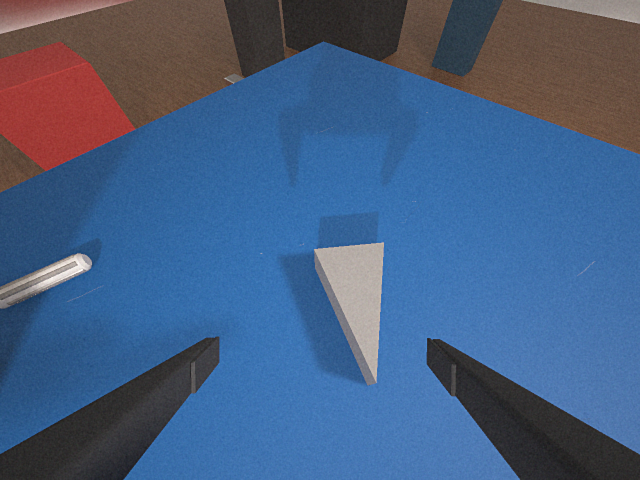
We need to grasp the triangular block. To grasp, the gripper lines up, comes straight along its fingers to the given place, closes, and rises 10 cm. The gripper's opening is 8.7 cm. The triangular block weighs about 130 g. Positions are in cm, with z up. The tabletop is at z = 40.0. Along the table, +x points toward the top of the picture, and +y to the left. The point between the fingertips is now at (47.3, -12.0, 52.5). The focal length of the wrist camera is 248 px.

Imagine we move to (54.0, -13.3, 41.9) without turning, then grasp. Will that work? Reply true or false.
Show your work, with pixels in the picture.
Open fingertips: (288, 290) and (382, 290)
Their height above the table: 1.9 cm
Way in: clear.
The fingers overlap it by 2.9 cm from their tips.
Width at the pads: 4.8 cm
Once gripped, the pads press on it about 15° from head-on.
Weight: about 130 g
Center of mass: (354, 291)
The pads can hold that.
Answer: true
